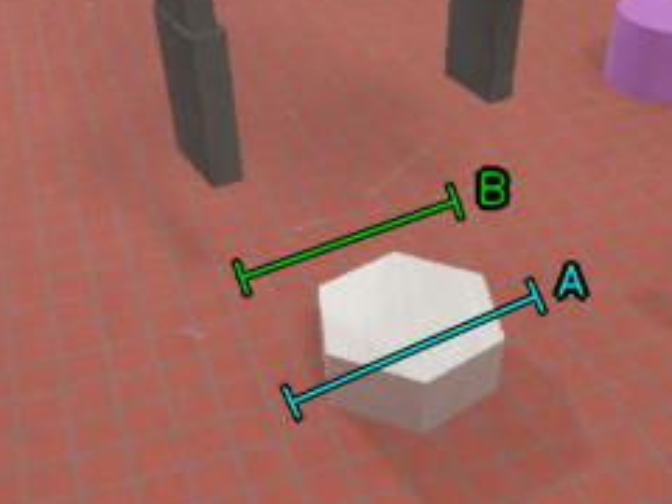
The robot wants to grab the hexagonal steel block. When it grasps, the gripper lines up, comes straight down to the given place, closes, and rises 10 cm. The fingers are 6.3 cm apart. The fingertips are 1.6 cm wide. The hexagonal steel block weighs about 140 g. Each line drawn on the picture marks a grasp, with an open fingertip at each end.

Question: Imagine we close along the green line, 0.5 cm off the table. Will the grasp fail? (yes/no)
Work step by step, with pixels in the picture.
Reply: Open fingertips: [241, 277] and [455, 201]
Way in: clear.
Between the pads: nothing. They close 1.4 cm to the side of it.
Answer: yes
